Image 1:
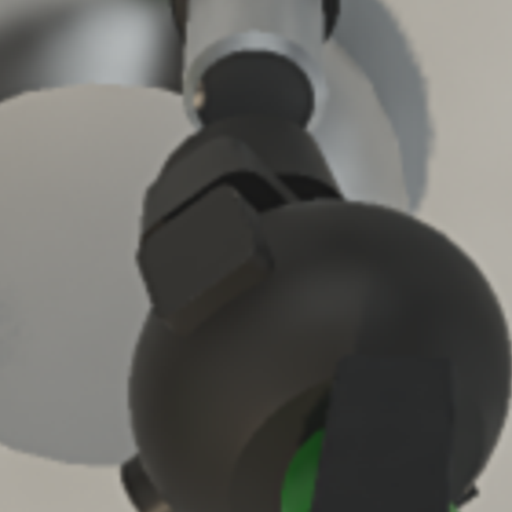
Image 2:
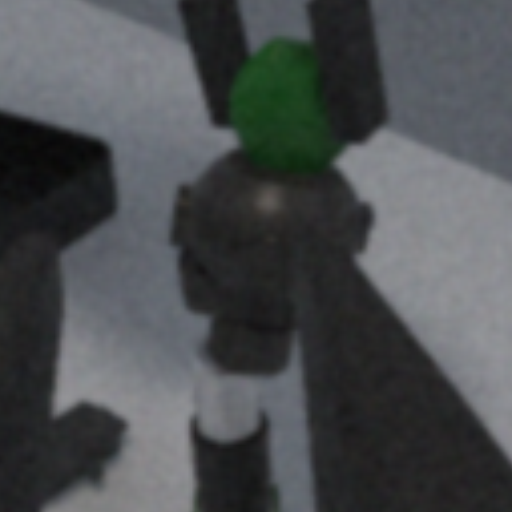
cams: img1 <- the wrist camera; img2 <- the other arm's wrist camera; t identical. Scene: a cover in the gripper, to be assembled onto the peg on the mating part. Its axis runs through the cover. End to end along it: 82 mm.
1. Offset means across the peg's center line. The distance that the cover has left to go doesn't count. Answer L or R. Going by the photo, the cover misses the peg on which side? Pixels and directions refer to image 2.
R
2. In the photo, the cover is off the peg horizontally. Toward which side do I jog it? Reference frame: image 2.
The left side
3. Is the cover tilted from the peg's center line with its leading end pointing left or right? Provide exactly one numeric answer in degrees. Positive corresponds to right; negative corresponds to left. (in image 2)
-13
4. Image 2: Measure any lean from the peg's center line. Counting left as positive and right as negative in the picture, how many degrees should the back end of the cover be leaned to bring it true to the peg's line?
13°
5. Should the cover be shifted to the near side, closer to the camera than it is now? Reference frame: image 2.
No
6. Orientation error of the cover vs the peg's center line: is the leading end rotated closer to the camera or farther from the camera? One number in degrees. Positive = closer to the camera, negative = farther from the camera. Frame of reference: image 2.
8
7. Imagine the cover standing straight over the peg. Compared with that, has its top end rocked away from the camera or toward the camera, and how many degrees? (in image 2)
Away from the camera, 8 degrees.
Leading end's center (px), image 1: (240, 185)
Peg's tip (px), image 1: (254, 101)
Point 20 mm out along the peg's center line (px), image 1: (253, 185)
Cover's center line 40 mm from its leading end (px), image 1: (326, 389)
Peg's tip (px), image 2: (222, 350)
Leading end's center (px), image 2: (247, 355)
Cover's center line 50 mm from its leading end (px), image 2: (282, 177)
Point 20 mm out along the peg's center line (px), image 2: (218, 290)
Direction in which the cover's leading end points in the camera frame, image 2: [-0.15, 0.86, 0.49]
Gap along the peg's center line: 4 mm
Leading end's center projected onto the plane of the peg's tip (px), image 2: (248, 367)
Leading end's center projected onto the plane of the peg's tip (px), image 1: (240, 169)
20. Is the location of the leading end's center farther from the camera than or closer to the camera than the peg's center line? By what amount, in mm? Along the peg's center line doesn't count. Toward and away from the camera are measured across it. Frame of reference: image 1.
Farther, 10 mm
